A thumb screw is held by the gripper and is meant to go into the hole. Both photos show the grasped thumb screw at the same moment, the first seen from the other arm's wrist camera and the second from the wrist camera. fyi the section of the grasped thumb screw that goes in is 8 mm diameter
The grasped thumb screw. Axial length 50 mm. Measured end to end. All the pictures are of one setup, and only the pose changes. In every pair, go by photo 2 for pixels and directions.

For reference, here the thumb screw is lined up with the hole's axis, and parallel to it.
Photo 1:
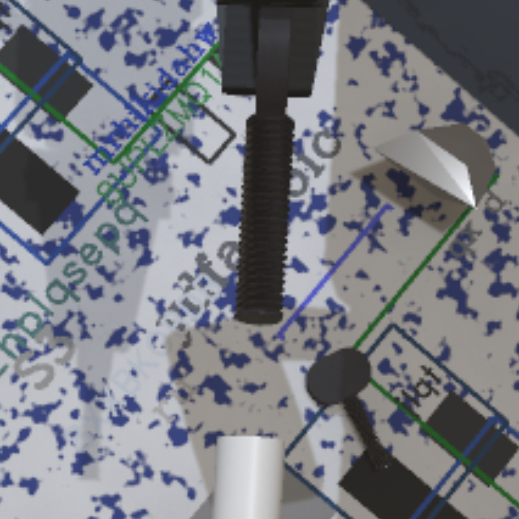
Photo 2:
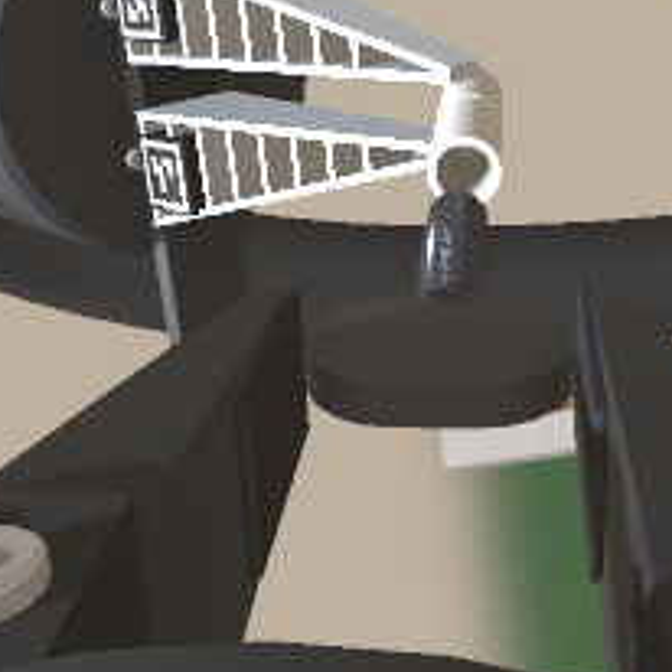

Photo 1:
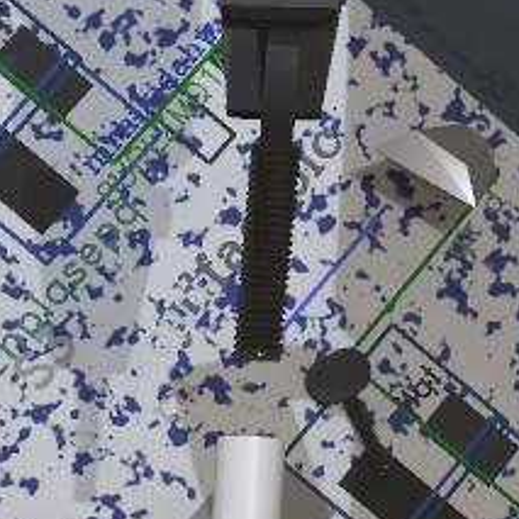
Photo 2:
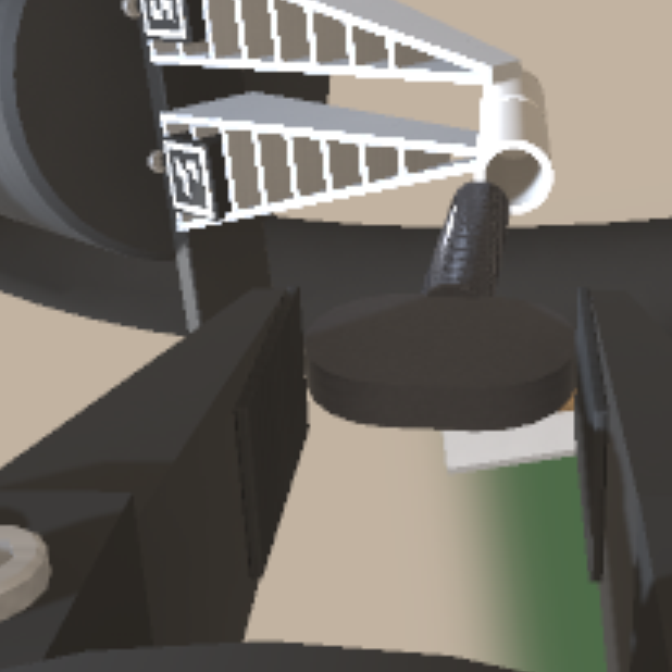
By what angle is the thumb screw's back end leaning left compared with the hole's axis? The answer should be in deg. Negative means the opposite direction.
4

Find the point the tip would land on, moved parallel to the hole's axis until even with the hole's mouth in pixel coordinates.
[483, 178]
